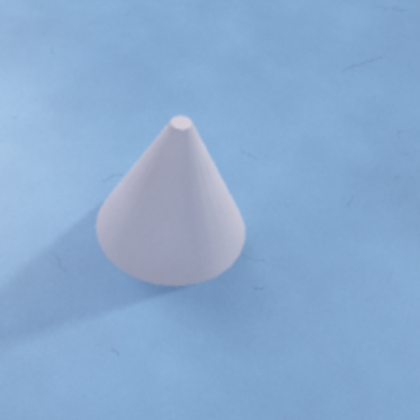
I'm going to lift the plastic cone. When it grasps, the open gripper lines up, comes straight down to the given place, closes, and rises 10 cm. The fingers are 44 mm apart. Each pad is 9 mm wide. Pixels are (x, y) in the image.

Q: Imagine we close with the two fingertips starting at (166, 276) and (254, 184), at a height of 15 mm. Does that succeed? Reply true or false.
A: false
